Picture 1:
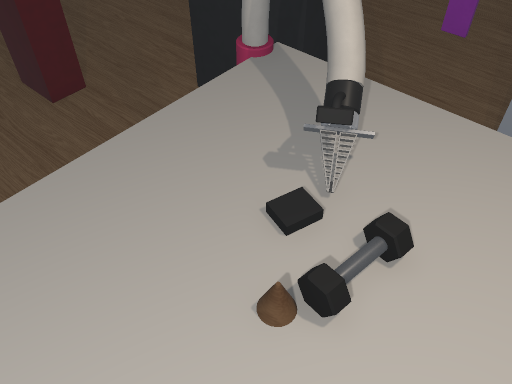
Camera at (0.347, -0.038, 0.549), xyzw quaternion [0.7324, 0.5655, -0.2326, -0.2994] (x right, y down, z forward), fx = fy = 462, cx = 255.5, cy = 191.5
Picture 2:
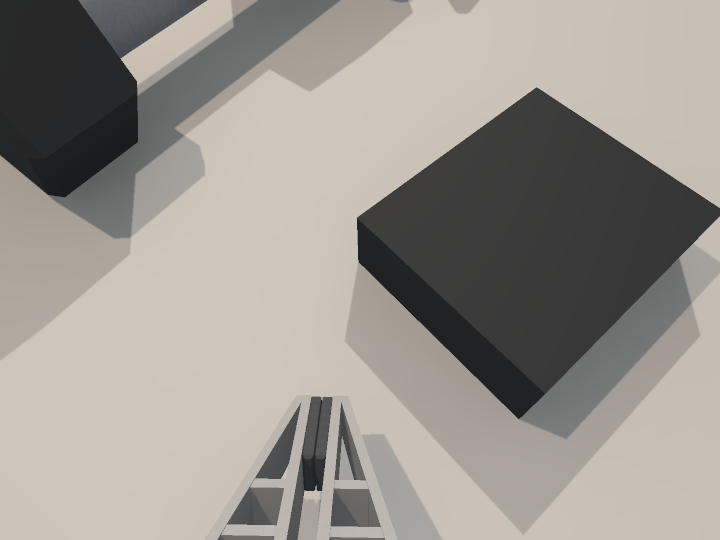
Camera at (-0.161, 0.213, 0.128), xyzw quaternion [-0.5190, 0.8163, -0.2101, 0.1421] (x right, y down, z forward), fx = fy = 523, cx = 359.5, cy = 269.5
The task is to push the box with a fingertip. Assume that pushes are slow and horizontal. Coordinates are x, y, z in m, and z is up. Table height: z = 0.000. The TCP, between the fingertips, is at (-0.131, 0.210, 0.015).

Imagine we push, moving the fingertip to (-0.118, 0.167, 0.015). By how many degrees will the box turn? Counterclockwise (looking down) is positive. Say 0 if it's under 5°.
0

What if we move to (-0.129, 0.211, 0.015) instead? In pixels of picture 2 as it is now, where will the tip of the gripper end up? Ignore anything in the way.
(314, 405)

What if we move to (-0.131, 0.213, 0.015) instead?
(310, 417)
